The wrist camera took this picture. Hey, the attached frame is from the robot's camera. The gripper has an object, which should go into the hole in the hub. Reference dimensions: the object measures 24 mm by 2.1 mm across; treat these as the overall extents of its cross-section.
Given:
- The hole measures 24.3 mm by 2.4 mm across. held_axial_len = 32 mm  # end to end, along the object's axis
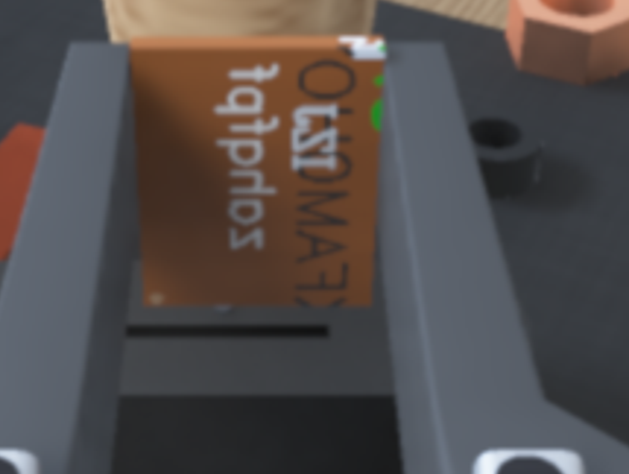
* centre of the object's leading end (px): [257, 300]
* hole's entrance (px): [223, 331]
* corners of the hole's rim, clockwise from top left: [118, 324], [329, 324], [330, 338], [116, 338]
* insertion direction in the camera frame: [0.00, 0.83, 0.55]
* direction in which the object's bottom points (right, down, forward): [0.00, 0.83, 0.55]
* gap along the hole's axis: 1.09 cm
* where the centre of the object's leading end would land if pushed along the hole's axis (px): [257, 376]
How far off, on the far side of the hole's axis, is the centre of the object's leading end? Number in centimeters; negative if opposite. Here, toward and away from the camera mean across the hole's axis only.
-0.76
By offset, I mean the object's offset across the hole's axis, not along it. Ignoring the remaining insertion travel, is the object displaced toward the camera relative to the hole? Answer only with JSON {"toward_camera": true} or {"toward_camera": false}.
{"toward_camera": true}
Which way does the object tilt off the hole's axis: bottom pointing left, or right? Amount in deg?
0 degrees
